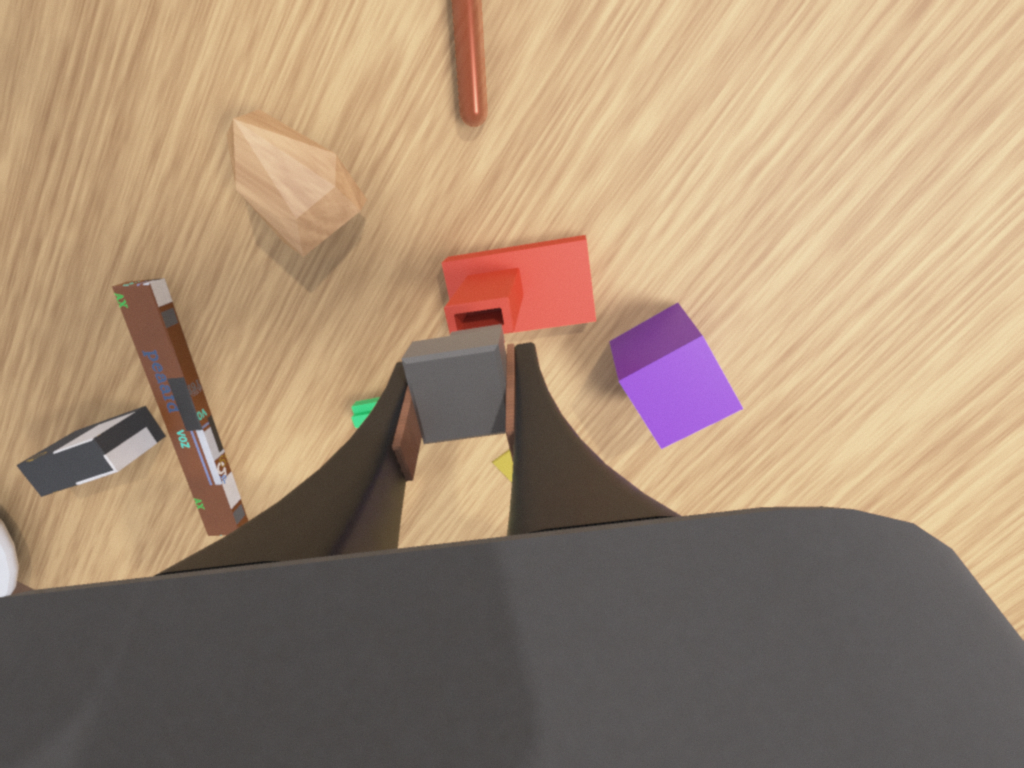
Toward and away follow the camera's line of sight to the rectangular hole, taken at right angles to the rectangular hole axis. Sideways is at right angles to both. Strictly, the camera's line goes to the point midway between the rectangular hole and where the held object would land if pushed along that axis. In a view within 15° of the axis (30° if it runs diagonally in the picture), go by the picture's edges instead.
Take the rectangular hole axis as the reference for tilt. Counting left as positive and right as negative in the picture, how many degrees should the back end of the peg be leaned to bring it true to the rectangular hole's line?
2.1°

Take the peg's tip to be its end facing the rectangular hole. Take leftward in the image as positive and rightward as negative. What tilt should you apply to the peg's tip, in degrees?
-2.1°

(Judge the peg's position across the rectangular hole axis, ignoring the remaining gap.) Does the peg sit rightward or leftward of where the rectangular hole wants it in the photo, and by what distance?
Rightward, 1.8 mm
